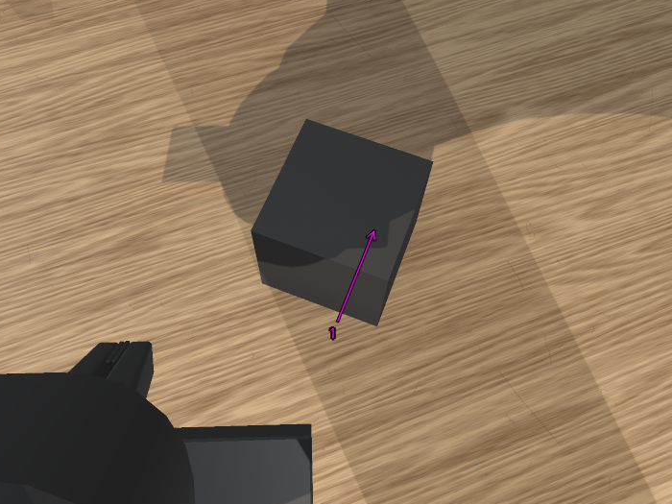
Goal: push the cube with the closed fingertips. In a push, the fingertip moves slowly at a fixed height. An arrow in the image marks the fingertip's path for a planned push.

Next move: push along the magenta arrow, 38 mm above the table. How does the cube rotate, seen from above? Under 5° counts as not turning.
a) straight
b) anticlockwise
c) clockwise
b
